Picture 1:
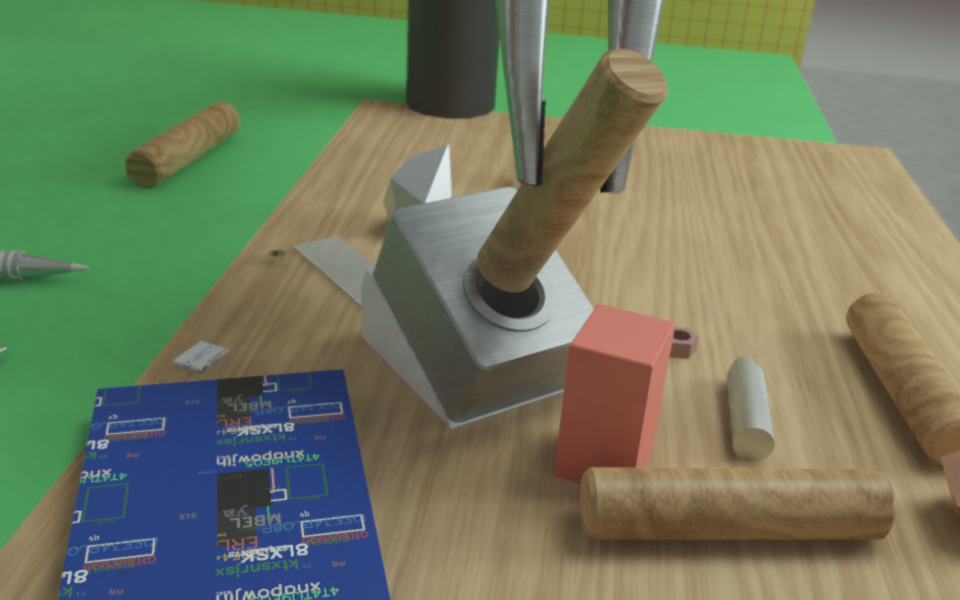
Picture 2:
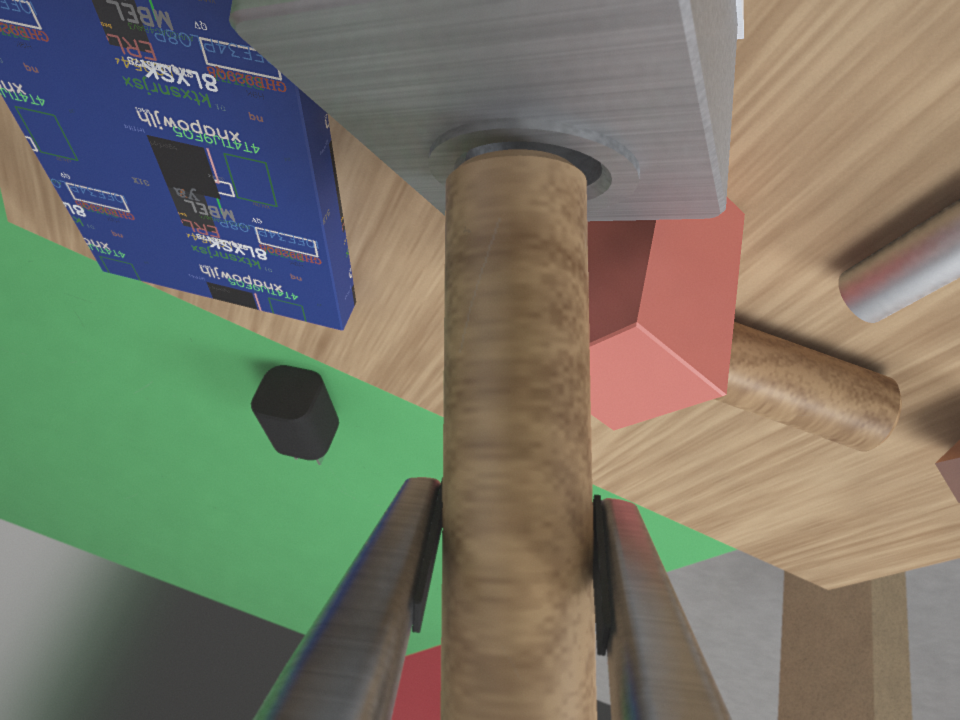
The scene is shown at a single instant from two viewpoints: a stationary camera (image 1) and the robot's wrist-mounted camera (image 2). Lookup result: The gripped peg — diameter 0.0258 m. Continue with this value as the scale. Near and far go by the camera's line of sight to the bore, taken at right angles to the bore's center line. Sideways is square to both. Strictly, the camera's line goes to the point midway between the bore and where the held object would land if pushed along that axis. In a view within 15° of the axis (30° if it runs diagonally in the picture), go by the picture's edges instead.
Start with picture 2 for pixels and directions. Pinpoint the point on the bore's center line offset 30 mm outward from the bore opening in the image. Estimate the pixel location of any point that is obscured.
(516, 327)
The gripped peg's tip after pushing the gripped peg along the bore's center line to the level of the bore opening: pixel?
(517, 158)
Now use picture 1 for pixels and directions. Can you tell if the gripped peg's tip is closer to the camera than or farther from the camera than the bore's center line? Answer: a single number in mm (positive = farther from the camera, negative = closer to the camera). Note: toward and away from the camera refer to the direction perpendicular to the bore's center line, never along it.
5
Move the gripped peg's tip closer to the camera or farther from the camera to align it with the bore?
Closer
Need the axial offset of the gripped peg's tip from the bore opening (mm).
3 mm
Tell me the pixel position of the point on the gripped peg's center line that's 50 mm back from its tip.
(556, 191)
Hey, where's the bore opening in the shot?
(510, 289)
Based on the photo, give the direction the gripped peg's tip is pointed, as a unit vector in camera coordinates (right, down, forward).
[-0.39, 0.58, 0.72]
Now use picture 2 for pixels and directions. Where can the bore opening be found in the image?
(532, 176)
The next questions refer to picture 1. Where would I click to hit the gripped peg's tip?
(503, 270)
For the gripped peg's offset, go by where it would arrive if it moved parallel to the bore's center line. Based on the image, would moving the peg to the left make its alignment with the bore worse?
Yes
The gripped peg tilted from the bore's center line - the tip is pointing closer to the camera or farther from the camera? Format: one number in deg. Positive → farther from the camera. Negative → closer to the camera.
-3
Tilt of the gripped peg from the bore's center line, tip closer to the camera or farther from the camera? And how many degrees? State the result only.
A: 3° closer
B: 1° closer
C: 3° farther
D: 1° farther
A
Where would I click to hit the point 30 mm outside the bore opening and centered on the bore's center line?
(534, 243)
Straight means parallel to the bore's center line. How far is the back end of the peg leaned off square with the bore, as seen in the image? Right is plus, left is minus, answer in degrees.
5°
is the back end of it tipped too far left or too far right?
right
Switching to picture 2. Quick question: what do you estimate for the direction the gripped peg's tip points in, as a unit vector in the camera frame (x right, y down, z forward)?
[0.00, -0.99, 0.15]
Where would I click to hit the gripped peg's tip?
(515, 174)
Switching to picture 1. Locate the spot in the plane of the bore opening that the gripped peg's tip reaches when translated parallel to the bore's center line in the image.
(501, 274)
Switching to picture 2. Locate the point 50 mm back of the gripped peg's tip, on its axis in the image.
(516, 447)
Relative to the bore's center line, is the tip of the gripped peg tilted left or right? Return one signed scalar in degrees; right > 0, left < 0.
-6
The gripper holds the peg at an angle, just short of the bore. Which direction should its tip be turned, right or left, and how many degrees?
Right, 6 degrees
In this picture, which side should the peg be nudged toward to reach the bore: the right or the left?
It should be nudged toward the right.
